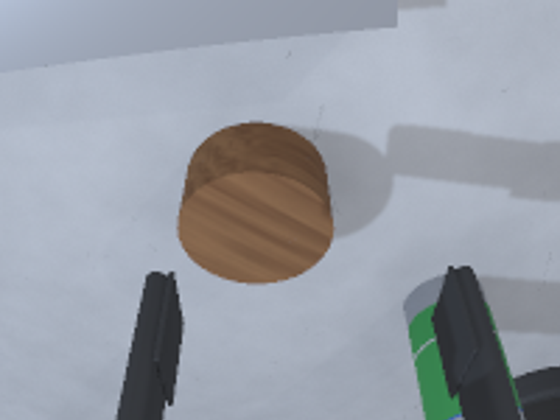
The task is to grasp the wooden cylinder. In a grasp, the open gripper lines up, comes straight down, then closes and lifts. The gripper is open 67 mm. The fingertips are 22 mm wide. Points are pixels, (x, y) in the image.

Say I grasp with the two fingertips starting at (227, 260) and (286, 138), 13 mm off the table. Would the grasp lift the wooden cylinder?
Yes.
